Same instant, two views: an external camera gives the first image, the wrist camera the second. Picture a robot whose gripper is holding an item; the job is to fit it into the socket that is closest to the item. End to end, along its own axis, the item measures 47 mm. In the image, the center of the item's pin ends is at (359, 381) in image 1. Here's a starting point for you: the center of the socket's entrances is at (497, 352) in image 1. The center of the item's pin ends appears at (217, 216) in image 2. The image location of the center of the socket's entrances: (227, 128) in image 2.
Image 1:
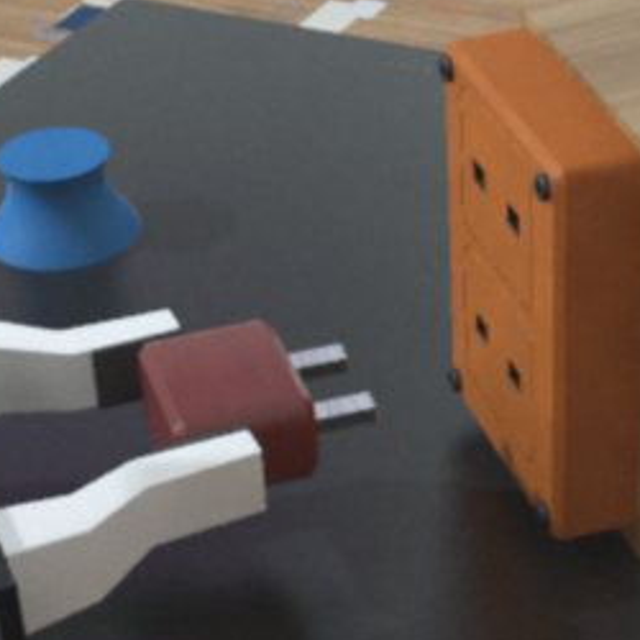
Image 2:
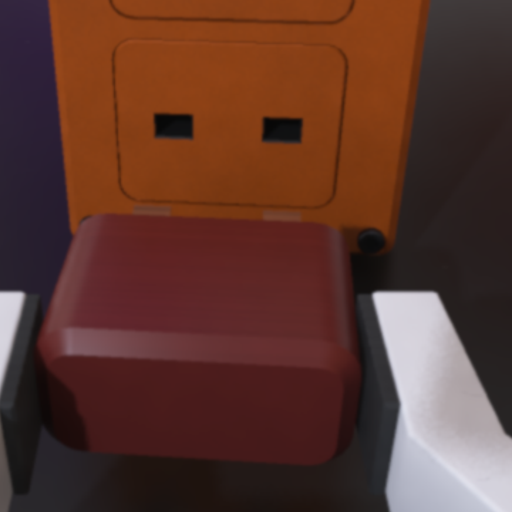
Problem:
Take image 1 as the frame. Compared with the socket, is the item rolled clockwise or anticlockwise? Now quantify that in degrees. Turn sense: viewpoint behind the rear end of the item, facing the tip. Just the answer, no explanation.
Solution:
0.0°

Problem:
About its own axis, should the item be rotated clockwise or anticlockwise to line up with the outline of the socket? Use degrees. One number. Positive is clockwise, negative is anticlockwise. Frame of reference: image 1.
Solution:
0.0

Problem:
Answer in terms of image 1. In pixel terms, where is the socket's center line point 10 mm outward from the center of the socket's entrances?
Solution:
(457, 361)

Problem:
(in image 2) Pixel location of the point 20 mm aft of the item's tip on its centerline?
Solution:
(208, 286)

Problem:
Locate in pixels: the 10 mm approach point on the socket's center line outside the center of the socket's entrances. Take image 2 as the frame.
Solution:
(224, 151)

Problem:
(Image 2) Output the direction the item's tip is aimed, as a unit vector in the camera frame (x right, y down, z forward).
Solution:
[0.08, -0.57, 0.82]

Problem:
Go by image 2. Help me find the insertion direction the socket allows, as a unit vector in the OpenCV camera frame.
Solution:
[0.08, -0.57, 0.82]

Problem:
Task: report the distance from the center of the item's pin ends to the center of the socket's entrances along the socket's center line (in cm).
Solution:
3.37 cm

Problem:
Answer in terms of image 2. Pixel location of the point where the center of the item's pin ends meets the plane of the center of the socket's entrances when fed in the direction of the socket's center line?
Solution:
(227, 128)

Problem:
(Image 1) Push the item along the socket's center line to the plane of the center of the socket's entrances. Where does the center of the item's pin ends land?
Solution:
(497, 352)
